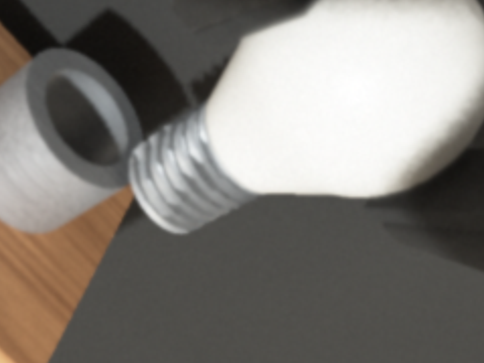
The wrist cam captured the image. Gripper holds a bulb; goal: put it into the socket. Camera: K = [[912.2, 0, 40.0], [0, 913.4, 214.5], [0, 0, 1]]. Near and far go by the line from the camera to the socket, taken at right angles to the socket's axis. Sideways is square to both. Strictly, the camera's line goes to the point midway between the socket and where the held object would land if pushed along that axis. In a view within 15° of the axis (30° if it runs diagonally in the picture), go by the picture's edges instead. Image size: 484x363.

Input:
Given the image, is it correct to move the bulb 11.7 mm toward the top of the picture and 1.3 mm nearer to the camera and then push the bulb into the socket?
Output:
Yes. It's already straight, so go ahead.
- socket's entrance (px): (87, 117)
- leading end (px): (163, 188)
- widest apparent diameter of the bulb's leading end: 100 px
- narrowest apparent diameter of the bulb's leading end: 57 px
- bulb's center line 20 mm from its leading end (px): (306, 105)
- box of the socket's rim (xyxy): [45, 69, 127, 166]
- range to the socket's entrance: 10.7 cm
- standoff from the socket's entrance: 2.7 mm
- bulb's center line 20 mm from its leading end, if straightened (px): (306, 105)
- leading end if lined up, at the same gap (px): (103, 106)
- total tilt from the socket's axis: 0°
